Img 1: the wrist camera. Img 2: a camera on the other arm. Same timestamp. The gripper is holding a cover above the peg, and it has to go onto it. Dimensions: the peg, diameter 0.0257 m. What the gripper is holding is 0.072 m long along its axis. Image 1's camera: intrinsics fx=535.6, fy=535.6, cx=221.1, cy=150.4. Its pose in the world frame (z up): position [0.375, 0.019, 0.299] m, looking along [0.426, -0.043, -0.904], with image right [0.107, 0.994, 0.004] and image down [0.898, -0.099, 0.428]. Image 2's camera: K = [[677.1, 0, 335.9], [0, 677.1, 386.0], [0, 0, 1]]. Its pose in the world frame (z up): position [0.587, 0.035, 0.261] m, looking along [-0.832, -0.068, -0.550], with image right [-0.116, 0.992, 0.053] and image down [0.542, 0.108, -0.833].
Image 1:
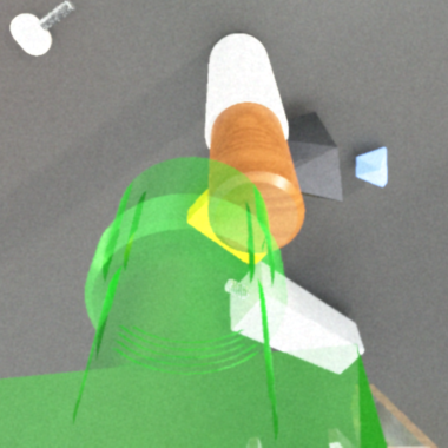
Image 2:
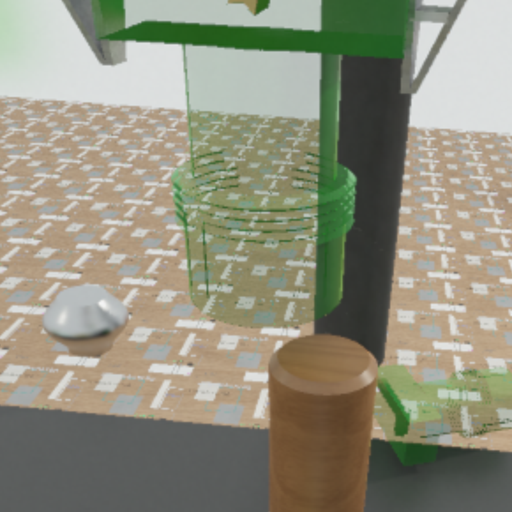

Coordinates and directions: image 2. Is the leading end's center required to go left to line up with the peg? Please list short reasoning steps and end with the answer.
Leading end at [266, 291], peg at [324, 357]
Gap along the axis ≈ 11.5 mm
Pushed straight on, it lands at [266, 334]
Its miss has a component of 57.6 px left
Scale that way ≈ 4.2 px/mm
Offset = 57.6 / 4.2 = 13.7 mm
Answer: no
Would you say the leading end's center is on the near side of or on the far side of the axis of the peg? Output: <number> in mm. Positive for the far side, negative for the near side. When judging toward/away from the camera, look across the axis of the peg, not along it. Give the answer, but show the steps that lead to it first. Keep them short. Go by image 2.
Image 2: leading end at [266, 291], peg at [324, 357]
Image 1: leading end at [193, 222], peg at [256, 218]
Let g be the gap along the axis, d the offset away from image 2's camera, and s the offset to the right in image 2
s ≈ -13.7 mm
In image 2 it looks 14.7 mm out along the axis: 0.86 g + 0.51 d + 0.03 s = 14.7
In image 1 it looks -0.6 mm out along the axis: 0.54 g - 0.83 d - 0.12 s = -0.6
Solving: g = 11.5 mm, d = 10.2 mm
Answer: +10.2
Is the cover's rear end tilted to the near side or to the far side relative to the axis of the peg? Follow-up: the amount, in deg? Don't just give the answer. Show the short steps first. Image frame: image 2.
If it were straight, the cover would be seen about 64° from end-on
It's seen about 63° from end-on
Its rear end leans 64 - 63 = 1° to the near side, so its leading end points to the far side
Answer: near side, 1°
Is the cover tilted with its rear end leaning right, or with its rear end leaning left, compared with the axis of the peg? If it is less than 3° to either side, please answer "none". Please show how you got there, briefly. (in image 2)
Leading end at [266, 291]
50 mm back along its center line: [262, 58]
If it were straight, that would be at [265, 57]
The difference has a component of 2.6 px left
At about 5.19 px/mm, that's 2.6 / 5.19 = 0.5 mm
Its rear end leans asin(0.5 / 50) = 1° that way, so its leading end points right
Answer: none
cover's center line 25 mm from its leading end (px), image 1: [187, 295]
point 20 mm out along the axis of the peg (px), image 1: [261, 266]
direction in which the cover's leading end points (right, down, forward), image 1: [0.00, -0.45, 0.89]
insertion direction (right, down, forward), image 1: [0.00, -0.43, 0.90]
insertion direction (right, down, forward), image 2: [-0.05, 0.83, 0.55]
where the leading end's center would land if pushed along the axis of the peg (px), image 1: [195, 197]
